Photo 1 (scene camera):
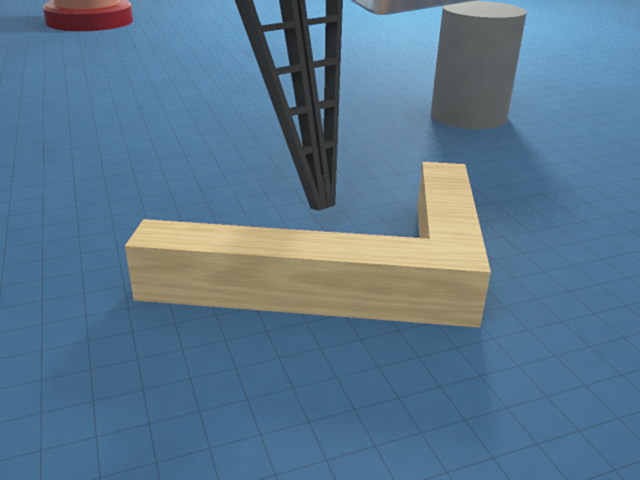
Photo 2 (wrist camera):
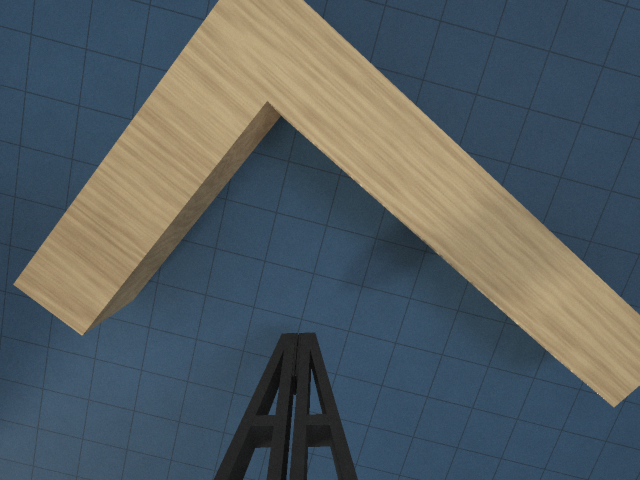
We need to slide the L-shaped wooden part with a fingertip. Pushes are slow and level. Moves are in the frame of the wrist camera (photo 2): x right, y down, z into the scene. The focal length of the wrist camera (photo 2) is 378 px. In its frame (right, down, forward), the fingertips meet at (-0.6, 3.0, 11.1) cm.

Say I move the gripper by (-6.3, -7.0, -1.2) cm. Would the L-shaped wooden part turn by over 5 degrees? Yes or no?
Yes

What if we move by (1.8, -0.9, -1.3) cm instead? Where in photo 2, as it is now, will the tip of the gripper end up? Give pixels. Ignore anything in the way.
(365, 320)
